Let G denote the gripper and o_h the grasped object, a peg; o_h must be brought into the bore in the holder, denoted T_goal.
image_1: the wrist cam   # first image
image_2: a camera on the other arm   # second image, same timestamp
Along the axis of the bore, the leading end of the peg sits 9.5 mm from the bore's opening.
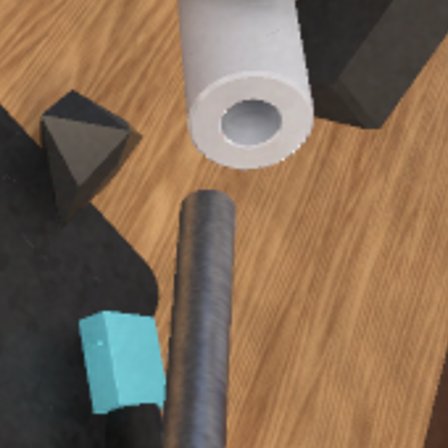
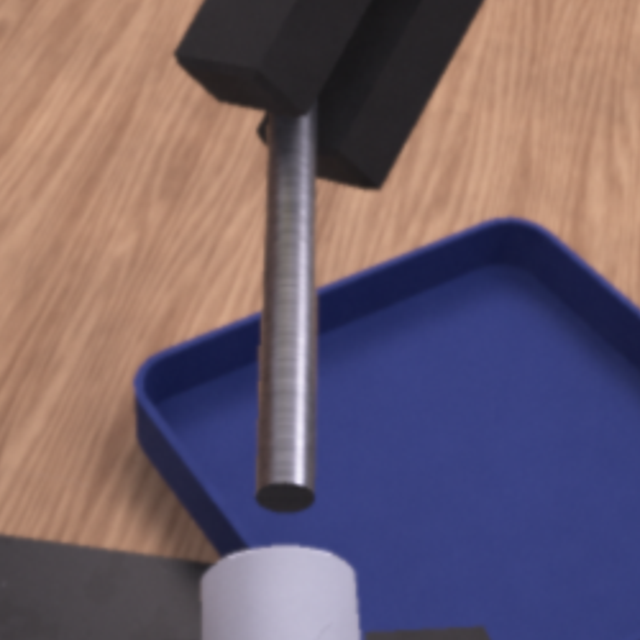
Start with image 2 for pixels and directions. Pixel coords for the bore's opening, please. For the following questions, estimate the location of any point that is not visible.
x=277, y=576
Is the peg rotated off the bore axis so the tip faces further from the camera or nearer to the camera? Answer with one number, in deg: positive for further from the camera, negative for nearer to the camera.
-4.9
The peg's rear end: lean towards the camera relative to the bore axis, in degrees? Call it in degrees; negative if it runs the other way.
-4.9
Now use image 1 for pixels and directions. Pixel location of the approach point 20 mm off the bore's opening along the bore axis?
x=270, y=273
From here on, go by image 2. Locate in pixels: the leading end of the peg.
x=285, y=497
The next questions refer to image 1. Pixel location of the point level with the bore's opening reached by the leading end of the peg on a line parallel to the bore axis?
x=202, y=142
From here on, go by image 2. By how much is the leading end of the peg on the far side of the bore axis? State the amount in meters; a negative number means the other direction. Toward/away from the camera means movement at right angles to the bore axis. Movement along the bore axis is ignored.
+0.0051
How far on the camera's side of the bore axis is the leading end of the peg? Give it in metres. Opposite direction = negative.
-0.0051
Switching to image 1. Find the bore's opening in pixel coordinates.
x=251, y=124
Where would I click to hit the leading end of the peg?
x=208, y=210
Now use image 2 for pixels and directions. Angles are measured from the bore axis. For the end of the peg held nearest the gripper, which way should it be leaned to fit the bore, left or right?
left
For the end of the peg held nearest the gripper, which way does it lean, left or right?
right
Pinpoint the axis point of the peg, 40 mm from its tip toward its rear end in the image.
x=291, y=170
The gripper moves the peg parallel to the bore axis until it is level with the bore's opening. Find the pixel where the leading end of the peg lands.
x=290, y=600
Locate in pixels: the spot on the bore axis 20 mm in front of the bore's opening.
x=267, y=365
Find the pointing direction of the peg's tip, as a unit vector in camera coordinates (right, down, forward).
[-0.02, 0.82, -0.58]
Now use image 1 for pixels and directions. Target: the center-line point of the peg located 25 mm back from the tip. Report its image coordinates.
x=194, y=422
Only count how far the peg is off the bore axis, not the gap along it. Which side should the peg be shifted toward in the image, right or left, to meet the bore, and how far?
Right, 4.9 mm
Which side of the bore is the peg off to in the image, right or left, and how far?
Left, 4.9 mm
